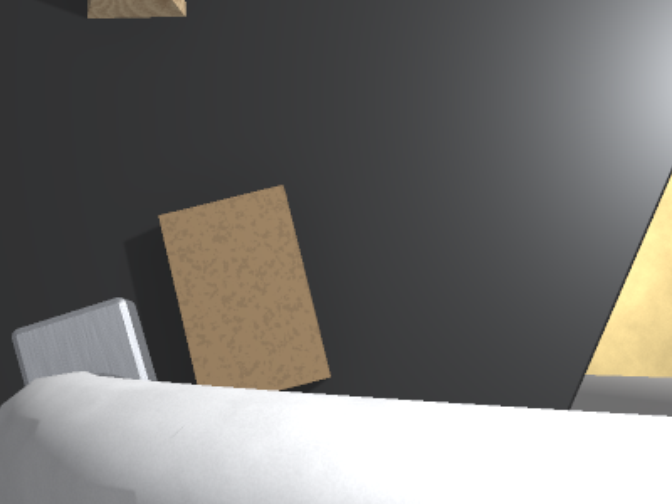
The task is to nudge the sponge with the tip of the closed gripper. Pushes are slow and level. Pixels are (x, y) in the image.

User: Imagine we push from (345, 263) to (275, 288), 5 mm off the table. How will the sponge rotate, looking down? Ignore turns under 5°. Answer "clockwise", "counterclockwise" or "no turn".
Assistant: no turn
